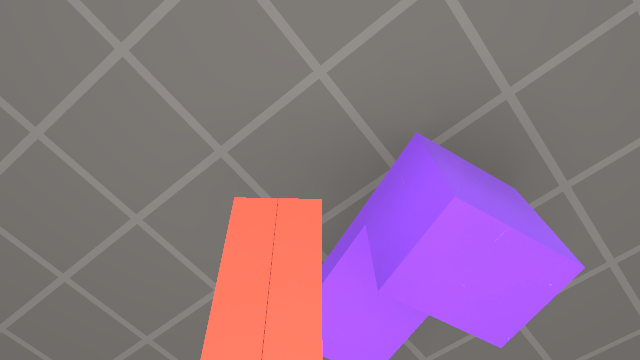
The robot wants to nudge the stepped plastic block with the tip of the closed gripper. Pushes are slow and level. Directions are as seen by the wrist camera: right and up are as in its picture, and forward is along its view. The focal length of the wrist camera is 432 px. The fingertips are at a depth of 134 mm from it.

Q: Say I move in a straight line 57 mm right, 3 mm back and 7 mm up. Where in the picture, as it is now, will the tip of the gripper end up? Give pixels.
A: (467, 193)

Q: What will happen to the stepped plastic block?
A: It slides, and turns clockwise by about 40° (seen from above).
